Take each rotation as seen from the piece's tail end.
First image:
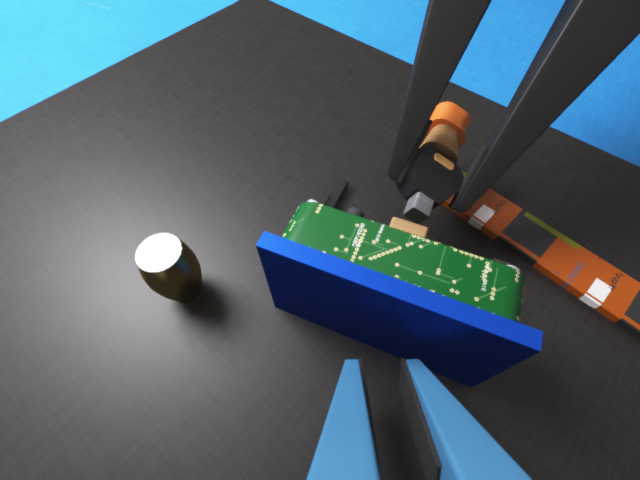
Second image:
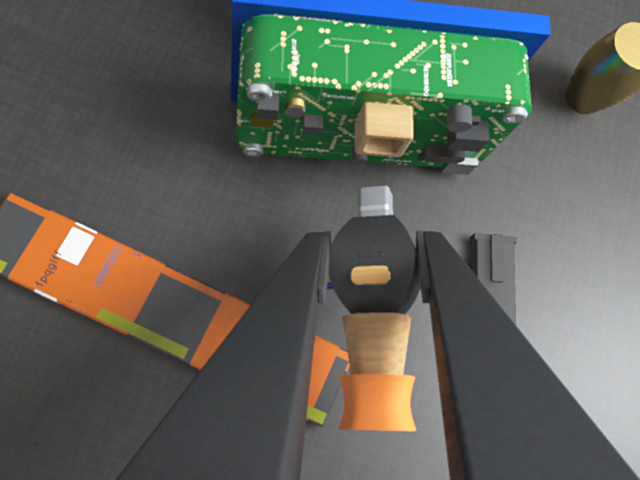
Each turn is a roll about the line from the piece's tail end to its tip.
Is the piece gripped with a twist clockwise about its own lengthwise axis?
no
